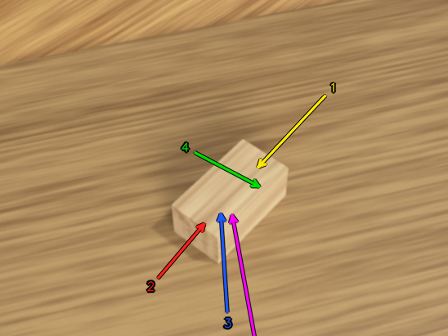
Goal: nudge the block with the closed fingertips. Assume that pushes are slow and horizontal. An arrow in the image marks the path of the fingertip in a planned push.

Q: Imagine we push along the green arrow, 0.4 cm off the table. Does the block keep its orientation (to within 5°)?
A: No.

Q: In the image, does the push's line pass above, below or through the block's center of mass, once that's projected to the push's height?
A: Above it

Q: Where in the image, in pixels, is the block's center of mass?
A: (230, 199)

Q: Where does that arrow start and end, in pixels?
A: From (195, 152) to (258, 186)
